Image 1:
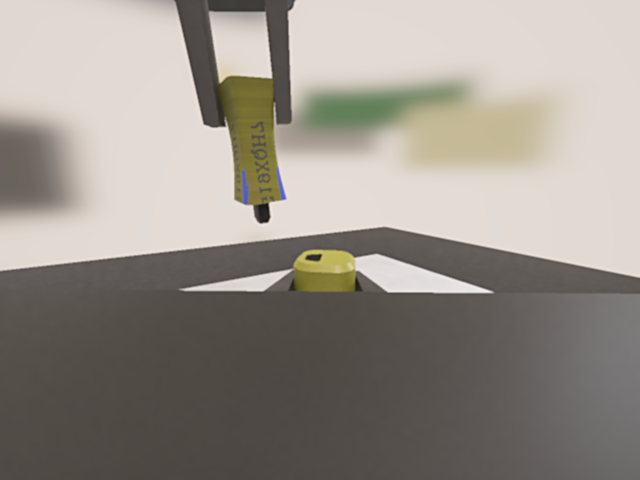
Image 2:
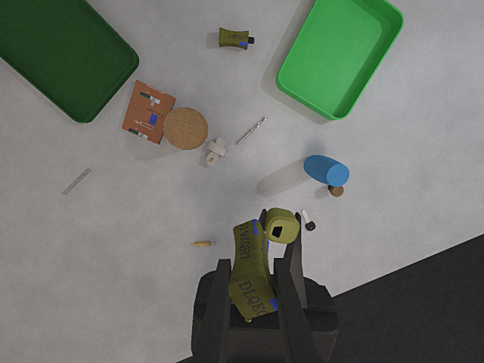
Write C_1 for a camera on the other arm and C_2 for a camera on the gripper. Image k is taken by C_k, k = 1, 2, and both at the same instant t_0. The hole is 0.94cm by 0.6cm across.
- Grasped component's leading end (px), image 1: (262, 222)
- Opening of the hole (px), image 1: (313, 257)
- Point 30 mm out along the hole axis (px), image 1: (312, 178)
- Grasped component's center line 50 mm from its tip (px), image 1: (245, 84)
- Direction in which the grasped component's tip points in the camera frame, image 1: [0.06, 0.95, 0.31]
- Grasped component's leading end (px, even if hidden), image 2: (250, 227)
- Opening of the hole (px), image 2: (276, 231)
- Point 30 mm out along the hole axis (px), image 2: (287, 259)
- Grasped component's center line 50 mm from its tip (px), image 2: (253, 297)
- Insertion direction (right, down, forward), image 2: [-0.04, -0.30, 0.95]
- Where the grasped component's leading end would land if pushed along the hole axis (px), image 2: (249, 218)
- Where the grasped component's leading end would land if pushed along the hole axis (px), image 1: (264, 250)
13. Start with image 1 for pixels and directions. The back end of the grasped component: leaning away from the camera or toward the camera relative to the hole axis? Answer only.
Toward
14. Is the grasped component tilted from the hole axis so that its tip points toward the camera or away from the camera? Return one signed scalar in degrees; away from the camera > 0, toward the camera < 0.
3
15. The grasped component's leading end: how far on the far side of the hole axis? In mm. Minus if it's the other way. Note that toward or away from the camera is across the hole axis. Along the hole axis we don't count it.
11.3
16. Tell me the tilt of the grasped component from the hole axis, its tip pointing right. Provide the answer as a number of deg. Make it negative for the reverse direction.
3
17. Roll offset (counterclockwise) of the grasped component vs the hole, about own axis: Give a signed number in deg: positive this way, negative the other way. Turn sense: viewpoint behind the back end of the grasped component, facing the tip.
39
